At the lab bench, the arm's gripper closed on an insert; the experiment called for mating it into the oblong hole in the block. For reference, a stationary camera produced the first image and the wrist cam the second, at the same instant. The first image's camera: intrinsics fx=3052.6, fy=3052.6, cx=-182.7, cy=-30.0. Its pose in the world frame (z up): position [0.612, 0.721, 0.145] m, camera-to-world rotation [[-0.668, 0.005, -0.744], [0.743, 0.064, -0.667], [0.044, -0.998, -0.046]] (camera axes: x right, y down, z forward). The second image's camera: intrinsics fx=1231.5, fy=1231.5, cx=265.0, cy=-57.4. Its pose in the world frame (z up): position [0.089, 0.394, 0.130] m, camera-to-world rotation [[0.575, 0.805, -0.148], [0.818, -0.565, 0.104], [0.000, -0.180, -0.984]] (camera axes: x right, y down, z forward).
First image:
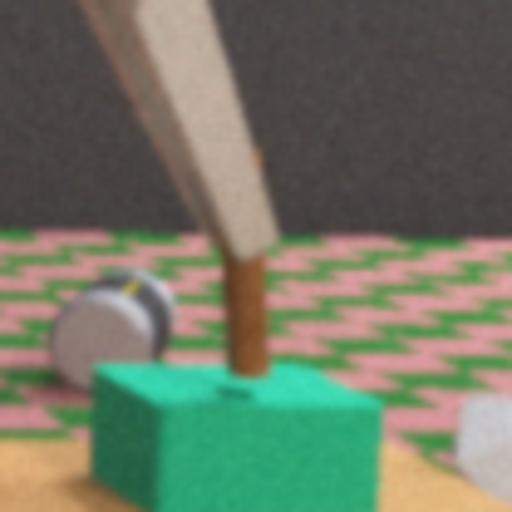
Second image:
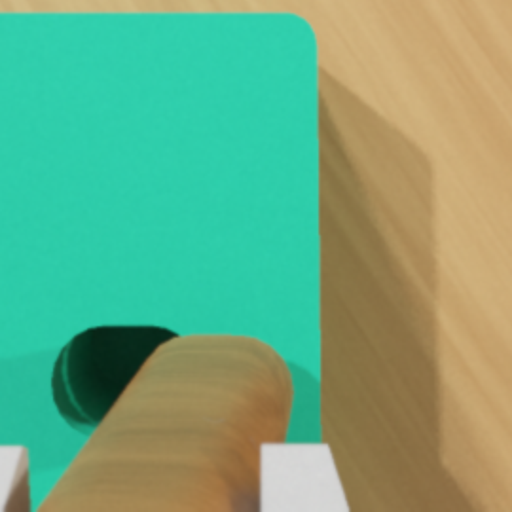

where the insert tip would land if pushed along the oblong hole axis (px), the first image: (246,398)
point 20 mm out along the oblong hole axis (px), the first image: (239,294)
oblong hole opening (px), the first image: (234,392)
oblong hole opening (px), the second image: (126,381)
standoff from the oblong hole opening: 4.8 mm
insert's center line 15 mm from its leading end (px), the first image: (244,300)
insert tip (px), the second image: (215,391)

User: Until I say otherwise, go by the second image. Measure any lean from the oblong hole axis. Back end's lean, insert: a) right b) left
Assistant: b

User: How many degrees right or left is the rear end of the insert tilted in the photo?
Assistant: 4.2° left.

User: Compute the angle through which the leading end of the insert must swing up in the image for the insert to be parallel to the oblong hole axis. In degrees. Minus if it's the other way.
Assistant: -4.2

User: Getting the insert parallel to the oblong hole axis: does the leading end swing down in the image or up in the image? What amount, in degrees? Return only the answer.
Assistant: 4.2° down
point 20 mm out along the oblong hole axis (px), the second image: (88,440)
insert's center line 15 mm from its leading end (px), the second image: (186,457)
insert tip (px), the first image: (247,375)
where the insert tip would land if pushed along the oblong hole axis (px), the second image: (218,380)
